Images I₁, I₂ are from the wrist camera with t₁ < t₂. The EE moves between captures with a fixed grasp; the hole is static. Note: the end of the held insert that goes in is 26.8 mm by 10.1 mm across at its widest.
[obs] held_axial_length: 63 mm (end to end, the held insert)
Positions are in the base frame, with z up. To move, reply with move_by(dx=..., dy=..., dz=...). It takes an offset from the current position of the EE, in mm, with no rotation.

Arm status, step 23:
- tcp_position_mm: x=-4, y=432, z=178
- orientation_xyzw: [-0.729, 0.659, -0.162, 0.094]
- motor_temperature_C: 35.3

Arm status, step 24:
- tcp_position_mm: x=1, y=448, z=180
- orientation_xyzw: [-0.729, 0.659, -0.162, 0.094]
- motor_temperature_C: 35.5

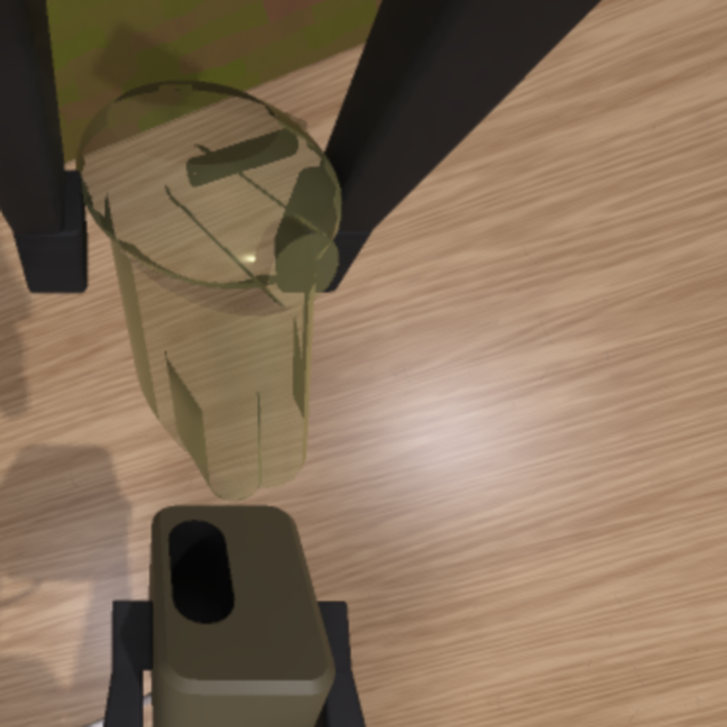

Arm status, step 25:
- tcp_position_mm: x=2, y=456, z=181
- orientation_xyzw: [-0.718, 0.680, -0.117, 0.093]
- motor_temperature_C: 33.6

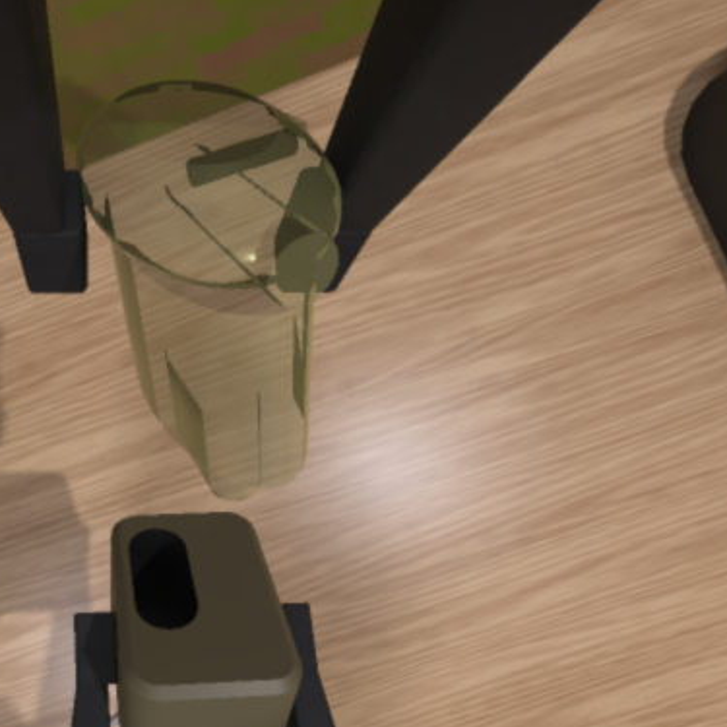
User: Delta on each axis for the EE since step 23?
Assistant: x=6, y=24, z=3
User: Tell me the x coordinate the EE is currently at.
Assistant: 2 mm
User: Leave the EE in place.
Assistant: move_by(dx=0, dy=0, dz=0)
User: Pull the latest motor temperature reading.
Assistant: 33.6 C
